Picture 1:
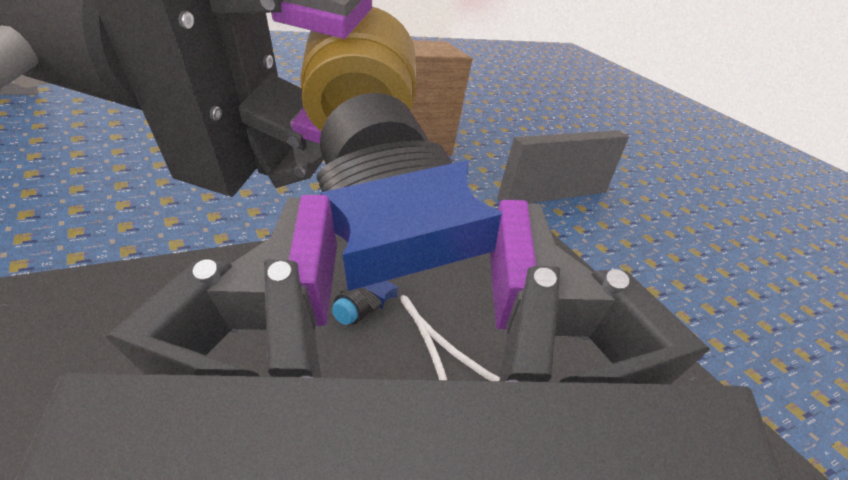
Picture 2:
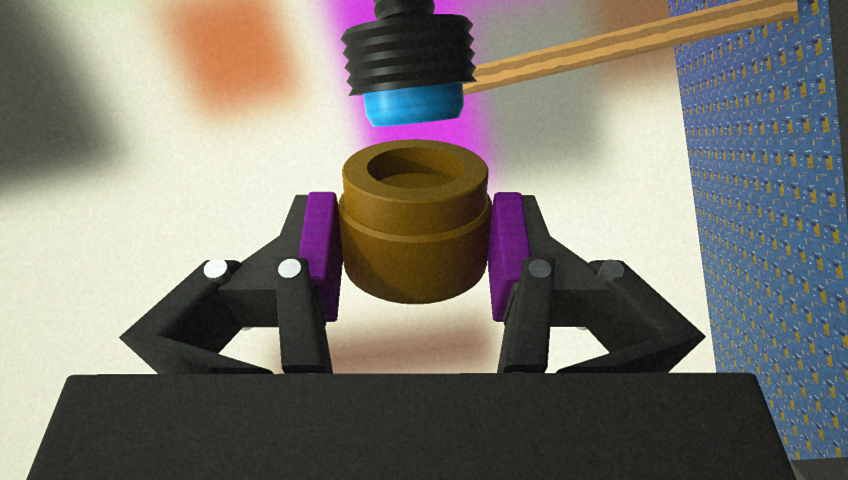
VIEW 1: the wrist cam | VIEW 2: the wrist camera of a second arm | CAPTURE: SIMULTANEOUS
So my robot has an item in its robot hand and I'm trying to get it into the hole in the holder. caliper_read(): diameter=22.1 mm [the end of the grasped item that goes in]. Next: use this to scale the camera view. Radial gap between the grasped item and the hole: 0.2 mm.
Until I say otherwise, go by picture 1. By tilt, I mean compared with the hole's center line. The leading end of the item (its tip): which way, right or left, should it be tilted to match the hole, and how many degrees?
Right, 17°
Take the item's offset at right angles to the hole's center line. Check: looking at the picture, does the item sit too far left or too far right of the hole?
Too far right
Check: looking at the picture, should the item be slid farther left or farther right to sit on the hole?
Farther left
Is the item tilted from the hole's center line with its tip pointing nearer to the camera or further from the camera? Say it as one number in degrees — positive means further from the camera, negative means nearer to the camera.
8
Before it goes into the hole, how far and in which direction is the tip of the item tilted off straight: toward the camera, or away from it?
8° away from the camera
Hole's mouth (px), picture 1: (357, 104)
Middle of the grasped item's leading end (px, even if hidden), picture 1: (362, 125)
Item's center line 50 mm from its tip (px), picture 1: (420, 237)
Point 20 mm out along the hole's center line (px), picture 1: (354, 147)
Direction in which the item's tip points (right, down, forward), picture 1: [-0.35, -0.67, 0.66]
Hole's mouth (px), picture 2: (415, 166)
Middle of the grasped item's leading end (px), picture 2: (416, 121)
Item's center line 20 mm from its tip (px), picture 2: (406, 26)
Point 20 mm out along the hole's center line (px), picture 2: (415, 79)
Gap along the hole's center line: 10 mm
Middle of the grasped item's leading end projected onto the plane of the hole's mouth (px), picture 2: (416, 163)
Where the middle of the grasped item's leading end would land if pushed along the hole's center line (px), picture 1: (363, 104)
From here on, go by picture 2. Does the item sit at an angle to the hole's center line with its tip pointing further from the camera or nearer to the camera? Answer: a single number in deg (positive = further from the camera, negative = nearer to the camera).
-18
